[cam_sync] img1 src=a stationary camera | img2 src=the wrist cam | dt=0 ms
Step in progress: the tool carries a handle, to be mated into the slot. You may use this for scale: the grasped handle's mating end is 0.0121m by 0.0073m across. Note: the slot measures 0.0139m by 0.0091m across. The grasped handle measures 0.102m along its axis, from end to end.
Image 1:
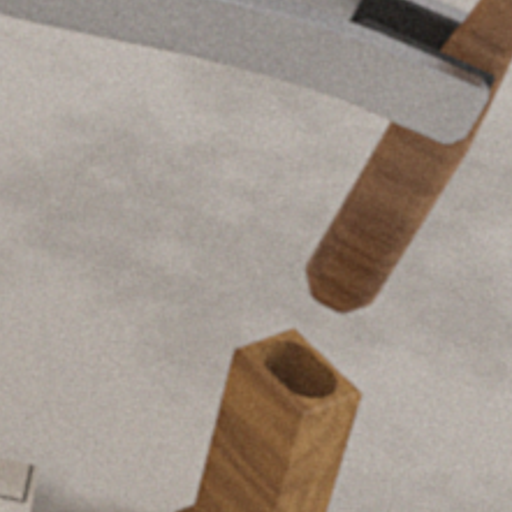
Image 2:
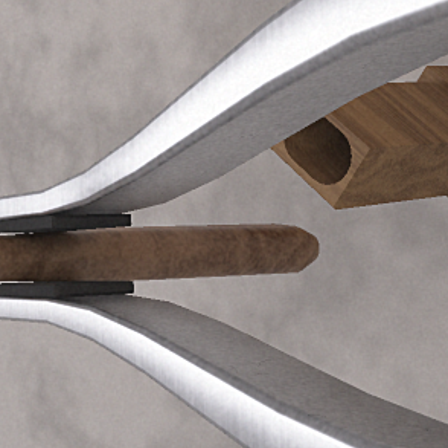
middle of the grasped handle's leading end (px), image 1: (330, 299)
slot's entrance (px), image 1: (298, 369)
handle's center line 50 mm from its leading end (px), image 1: (469, 69)
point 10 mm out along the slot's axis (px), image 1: (312, 319)
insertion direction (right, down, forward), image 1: [-0.15, 0.75, 0.65]
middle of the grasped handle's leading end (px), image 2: (304, 247)
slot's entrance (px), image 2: (316, 146)
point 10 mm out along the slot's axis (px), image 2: (275, 149)
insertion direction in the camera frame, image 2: [0.78, -0.10, 0.62]
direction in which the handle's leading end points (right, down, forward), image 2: [0.89, -0.03, 0.45]
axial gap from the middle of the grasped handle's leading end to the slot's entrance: 2.6 mm
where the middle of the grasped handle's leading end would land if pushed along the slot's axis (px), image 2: (314, 245)
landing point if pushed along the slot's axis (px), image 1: (326, 311)
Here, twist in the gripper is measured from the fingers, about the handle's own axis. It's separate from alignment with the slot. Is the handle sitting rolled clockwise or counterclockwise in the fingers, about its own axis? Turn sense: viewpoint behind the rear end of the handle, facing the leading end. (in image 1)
clockwise
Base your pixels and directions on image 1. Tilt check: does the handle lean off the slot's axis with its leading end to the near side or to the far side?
far side
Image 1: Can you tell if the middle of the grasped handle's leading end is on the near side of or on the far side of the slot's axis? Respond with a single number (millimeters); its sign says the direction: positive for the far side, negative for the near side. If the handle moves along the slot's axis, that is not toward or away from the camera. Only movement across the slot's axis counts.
+15.6
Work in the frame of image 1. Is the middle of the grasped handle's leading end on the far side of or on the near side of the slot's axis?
far side
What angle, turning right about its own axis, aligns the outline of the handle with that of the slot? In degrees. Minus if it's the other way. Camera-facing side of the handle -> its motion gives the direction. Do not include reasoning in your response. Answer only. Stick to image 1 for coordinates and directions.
-36
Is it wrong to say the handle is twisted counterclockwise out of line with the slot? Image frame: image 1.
No
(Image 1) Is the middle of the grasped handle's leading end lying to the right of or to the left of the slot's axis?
right
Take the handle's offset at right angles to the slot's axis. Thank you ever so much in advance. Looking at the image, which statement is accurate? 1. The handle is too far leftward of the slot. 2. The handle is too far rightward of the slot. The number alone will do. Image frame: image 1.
2
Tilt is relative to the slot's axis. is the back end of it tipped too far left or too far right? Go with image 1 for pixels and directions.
right
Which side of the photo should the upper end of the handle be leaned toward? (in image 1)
The left.
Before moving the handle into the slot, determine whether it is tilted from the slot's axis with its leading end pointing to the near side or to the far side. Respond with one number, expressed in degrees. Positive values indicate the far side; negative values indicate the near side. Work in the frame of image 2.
-11
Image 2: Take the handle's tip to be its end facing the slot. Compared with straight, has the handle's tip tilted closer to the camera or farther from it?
Closer to the camera.
